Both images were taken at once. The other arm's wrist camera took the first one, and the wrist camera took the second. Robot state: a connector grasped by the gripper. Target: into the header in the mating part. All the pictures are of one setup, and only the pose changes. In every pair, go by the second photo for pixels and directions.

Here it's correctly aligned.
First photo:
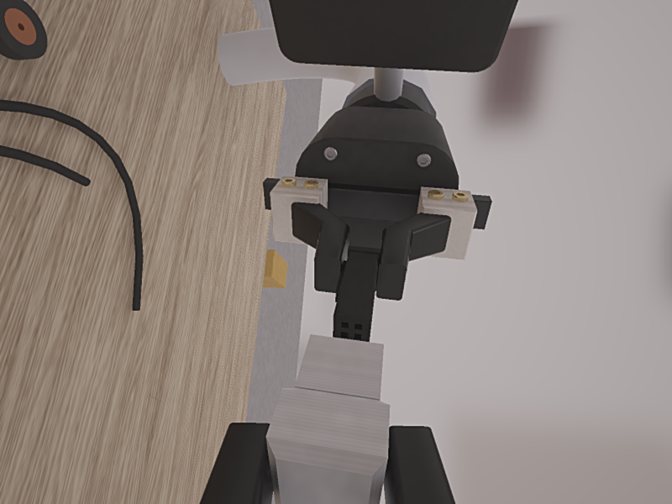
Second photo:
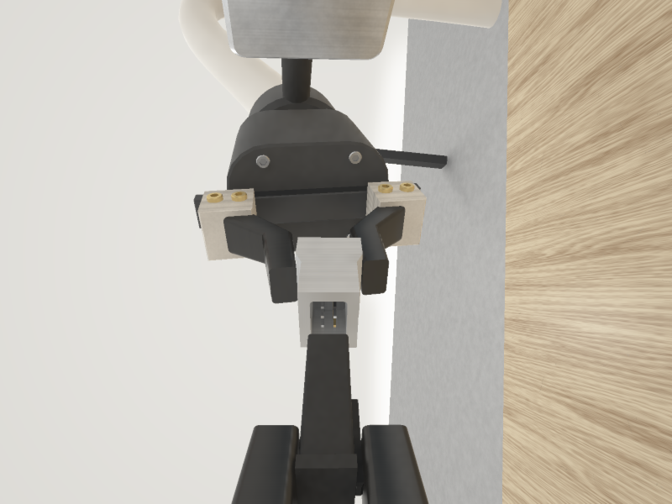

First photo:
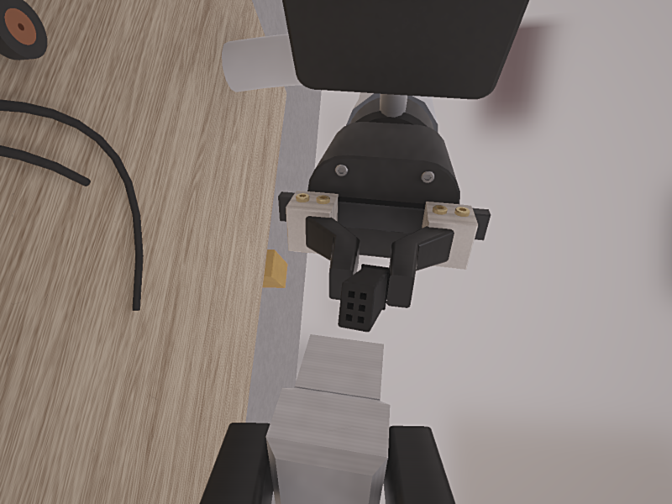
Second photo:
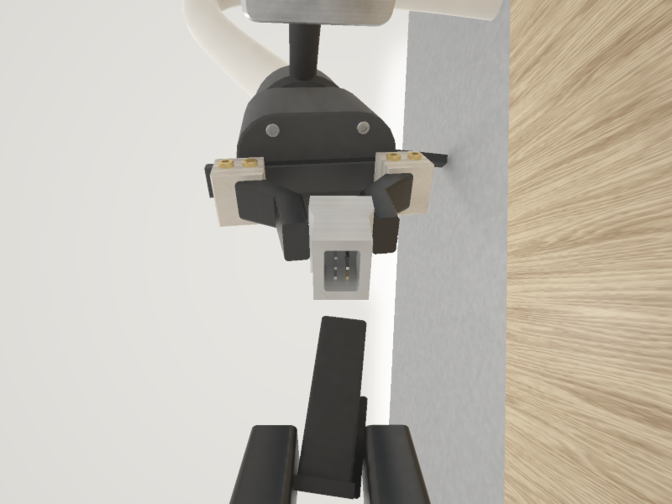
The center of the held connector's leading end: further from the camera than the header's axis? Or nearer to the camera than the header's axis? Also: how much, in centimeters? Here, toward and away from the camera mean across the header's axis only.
Nearer, 0.01 cm

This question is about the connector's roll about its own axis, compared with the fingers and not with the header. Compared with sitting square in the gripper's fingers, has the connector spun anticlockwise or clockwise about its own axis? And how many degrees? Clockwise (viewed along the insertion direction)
Anticlockwise, 1°

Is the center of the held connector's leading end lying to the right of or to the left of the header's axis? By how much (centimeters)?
0.00 cm

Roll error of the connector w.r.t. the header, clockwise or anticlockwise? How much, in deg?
Clockwise, 1°

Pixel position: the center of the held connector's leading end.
(343, 328)

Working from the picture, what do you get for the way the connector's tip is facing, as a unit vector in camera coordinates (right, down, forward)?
[0.13, -0.84, 0.53]

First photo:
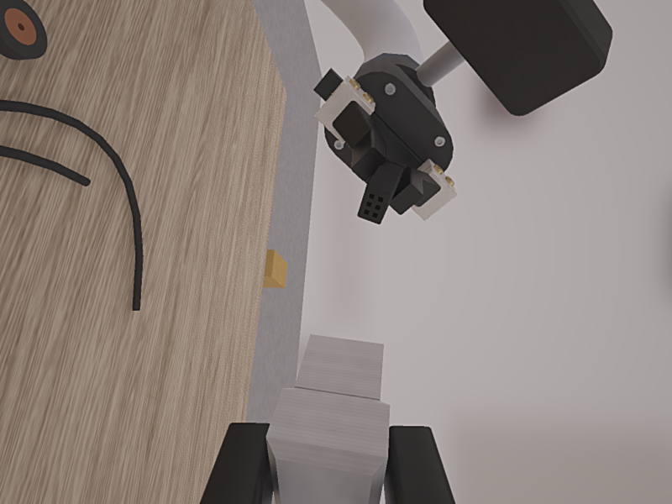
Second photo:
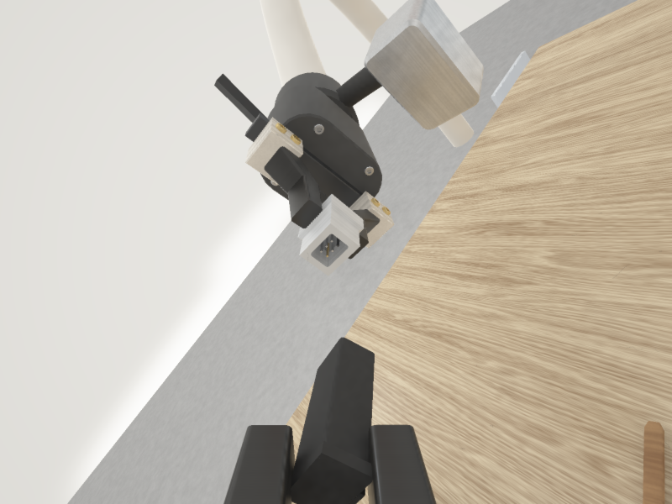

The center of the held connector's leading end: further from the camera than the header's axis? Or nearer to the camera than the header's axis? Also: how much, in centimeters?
Nearer, 0.75 cm

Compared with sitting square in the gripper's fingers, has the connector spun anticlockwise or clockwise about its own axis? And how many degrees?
Clockwise, 28°

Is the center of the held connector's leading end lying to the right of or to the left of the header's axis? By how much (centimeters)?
Right, 0.54 cm

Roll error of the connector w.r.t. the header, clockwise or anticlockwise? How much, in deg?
Anticlockwise, 13°

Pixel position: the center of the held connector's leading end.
(345, 361)

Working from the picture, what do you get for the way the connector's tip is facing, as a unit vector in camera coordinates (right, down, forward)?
[0.13, -0.43, 0.89]

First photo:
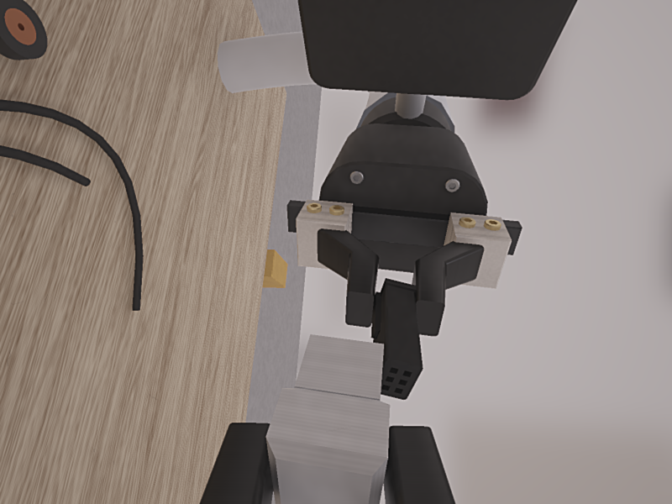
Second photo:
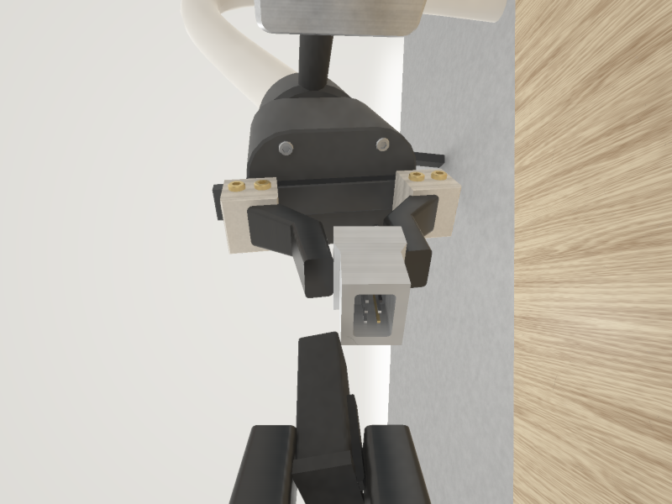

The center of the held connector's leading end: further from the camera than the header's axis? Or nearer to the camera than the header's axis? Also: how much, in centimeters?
Further, 0.56 cm

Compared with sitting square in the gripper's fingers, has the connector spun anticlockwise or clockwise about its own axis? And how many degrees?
Anticlockwise, 11°

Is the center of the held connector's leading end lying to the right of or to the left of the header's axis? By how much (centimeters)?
Left, 1.15 cm

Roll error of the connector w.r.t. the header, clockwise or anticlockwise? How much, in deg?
Anticlockwise, 11°

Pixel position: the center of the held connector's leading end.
(323, 352)

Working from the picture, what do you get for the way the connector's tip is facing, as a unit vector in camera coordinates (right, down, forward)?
[-0.06, -0.54, 0.84]

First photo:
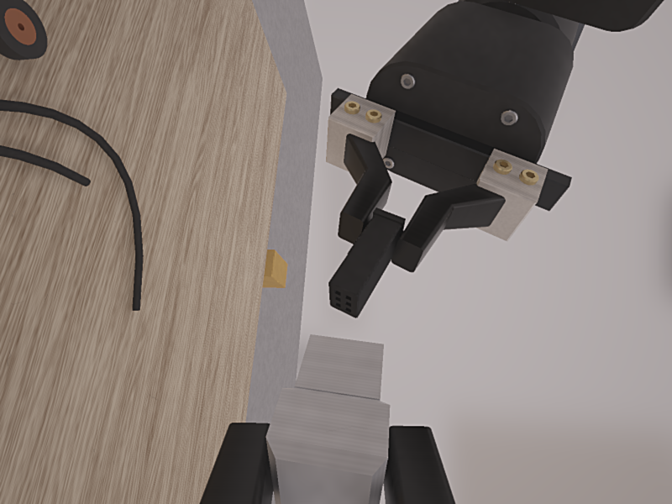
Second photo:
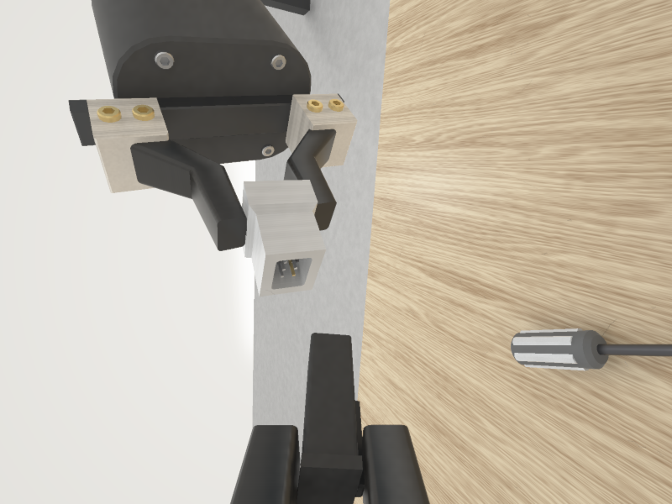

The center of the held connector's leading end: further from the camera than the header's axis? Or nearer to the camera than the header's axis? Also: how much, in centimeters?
Further, 0.11 cm

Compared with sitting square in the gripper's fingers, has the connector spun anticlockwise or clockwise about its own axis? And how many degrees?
Clockwise, 6°

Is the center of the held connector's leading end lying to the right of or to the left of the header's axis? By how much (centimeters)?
Right, 0.33 cm

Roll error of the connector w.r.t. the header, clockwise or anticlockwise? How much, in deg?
Anticlockwise, 5°

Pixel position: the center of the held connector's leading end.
(328, 352)

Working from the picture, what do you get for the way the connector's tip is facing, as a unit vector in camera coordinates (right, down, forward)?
[-0.01, -0.54, 0.84]
